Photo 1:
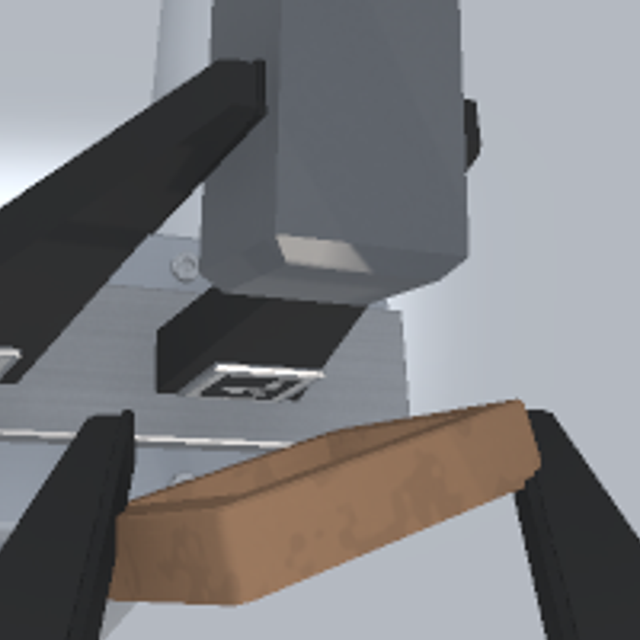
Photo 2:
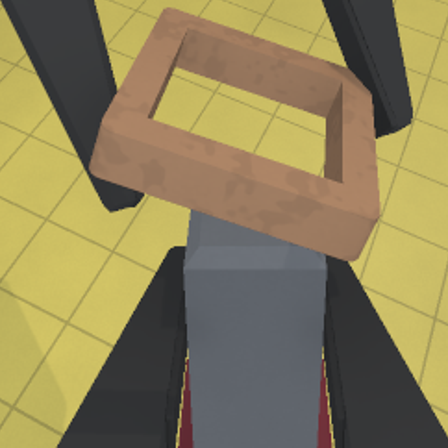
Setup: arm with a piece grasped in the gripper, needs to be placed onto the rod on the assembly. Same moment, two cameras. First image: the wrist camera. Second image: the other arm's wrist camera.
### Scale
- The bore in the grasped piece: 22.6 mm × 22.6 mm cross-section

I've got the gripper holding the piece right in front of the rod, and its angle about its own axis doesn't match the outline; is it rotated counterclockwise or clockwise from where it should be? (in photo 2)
It's rotated 7° clockwise from where it should be.
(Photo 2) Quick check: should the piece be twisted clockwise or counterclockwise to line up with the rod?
counterclockwise
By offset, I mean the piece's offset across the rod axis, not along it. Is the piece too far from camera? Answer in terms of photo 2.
No
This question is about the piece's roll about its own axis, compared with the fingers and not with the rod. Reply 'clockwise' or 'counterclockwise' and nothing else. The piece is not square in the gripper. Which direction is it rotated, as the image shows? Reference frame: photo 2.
clockwise
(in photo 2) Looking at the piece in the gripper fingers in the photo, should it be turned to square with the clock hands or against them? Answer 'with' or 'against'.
against
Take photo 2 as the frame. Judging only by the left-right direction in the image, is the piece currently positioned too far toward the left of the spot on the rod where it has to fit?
Yes
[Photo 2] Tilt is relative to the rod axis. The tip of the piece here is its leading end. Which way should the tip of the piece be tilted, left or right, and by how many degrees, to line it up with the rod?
Right, 18 degrees
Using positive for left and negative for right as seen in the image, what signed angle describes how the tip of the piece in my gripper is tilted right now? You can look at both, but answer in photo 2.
18°
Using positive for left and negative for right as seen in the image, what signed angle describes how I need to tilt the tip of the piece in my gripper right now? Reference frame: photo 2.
-18°
